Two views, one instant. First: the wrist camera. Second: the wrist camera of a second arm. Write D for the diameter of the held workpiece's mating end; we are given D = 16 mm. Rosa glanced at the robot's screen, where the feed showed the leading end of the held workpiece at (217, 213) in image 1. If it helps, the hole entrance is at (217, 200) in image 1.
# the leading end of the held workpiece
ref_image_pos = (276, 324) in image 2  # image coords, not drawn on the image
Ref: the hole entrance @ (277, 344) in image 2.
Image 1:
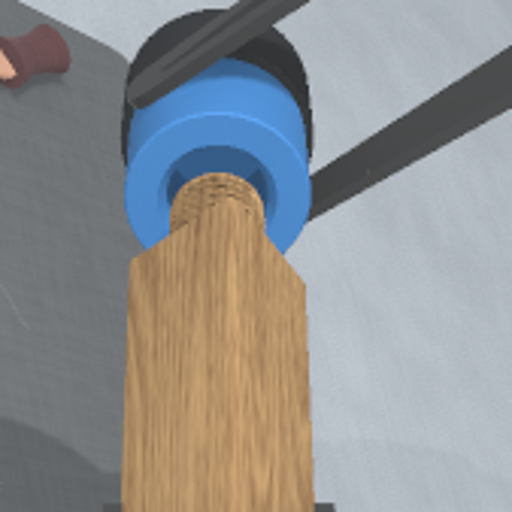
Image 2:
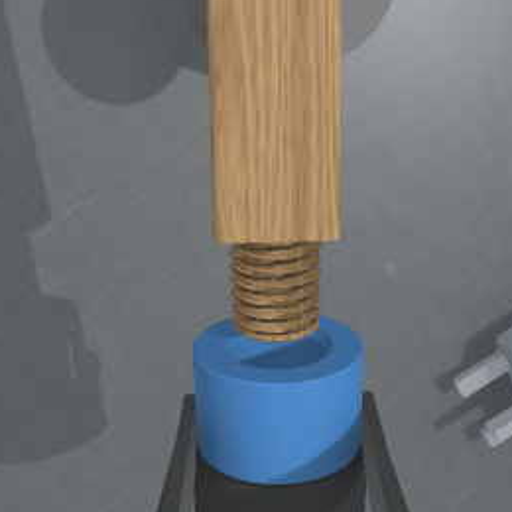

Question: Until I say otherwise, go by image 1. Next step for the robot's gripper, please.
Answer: It's lined up and straight, so push it straight in.
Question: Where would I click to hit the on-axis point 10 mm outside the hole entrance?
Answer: (217, 231)
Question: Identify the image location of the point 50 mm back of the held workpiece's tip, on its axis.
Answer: (218, 397)
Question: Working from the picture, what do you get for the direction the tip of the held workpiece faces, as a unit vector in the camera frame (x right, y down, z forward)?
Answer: [0.01, -0.68, 0.73]
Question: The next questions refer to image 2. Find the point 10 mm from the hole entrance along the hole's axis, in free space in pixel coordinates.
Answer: (277, 292)
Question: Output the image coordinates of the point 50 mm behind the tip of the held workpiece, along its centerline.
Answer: (273, 22)
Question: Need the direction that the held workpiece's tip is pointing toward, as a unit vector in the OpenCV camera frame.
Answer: [0.02, 0.86, 0.51]
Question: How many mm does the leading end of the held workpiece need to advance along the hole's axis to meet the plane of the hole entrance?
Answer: 3.7 mm
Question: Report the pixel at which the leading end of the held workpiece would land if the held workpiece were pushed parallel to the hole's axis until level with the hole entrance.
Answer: (276, 343)
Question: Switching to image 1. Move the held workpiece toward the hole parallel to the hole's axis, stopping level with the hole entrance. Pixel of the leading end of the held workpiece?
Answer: (217, 202)
